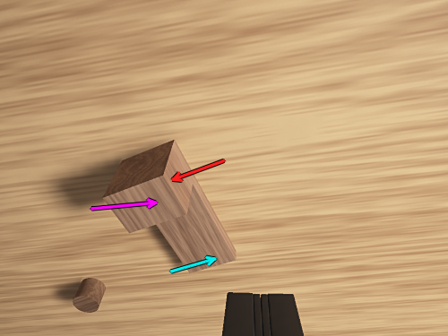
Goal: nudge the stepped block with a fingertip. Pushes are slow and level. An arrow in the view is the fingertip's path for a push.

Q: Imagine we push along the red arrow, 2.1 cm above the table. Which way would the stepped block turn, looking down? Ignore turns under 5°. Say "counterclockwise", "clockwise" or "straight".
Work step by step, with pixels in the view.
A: The push goes from (223, 160) to (173, 179).
In the view, it goes mostly left.
The center of mass is at (169, 204).
The push's line passes above the center of mass.
Pushing left, above the center of mass, turns it counterclockwise.
Answer: counterclockwise
